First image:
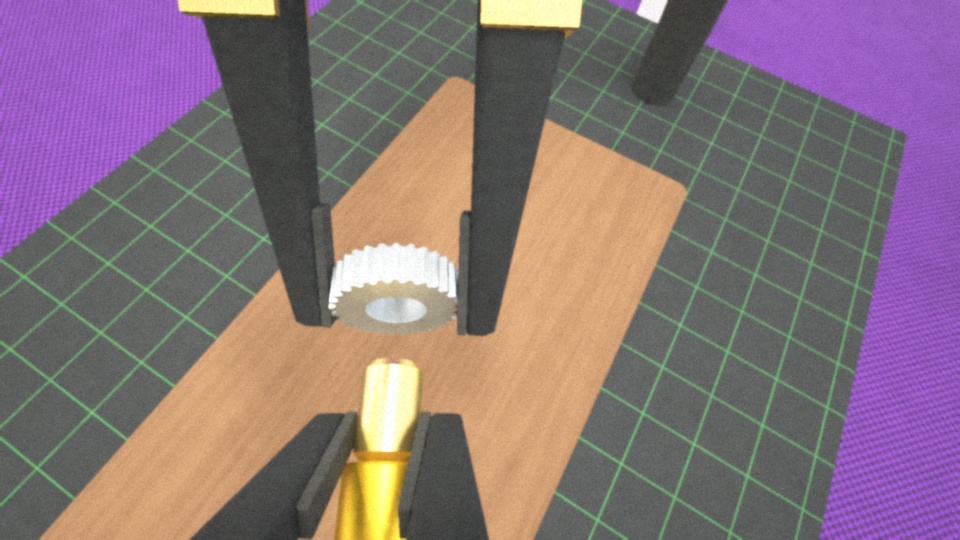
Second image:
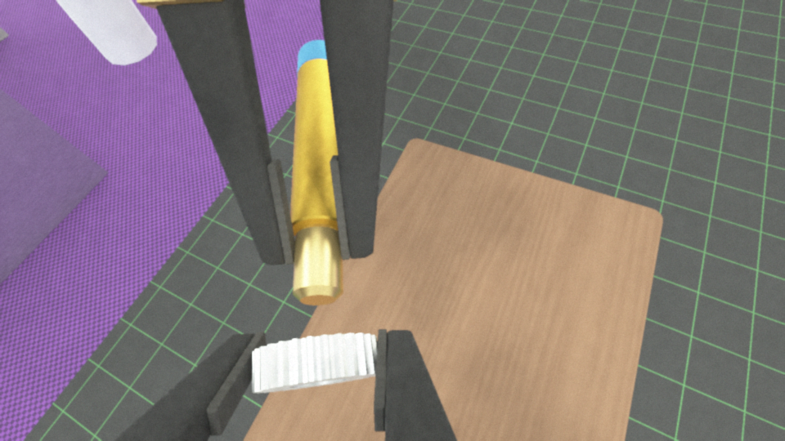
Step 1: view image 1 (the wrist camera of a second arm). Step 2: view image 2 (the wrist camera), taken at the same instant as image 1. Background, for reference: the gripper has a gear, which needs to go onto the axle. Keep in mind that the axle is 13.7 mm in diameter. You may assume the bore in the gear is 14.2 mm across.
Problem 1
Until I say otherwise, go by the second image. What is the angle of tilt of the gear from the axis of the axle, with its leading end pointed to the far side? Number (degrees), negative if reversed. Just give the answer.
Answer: -3
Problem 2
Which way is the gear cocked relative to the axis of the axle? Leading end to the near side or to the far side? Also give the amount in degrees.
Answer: near side, 3°
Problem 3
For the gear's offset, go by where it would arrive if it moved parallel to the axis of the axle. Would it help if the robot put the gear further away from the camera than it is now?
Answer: Yes
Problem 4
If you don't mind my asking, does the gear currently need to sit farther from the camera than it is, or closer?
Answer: farther
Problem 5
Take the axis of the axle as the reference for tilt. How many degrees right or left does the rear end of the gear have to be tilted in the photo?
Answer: 4° left.
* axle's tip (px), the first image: [394, 363]
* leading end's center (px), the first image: [396, 310]
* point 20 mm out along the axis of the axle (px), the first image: [400, 284]
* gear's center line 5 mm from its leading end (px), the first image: [397, 291]
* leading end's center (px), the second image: [316, 345]
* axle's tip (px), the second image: [318, 300]
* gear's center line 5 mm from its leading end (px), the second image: [318, 366]
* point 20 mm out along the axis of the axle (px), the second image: [317, 379]
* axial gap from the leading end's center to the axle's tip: 12.2 mm
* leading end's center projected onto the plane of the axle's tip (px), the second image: [317, 298]
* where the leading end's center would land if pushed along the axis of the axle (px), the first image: [392, 361]
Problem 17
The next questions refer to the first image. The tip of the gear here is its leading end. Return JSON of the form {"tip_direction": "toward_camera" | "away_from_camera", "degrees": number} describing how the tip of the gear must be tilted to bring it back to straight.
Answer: {"tip_direction": "away_from_camera", "degrees": 4}
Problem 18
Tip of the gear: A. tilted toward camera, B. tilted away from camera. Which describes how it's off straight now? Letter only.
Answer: A
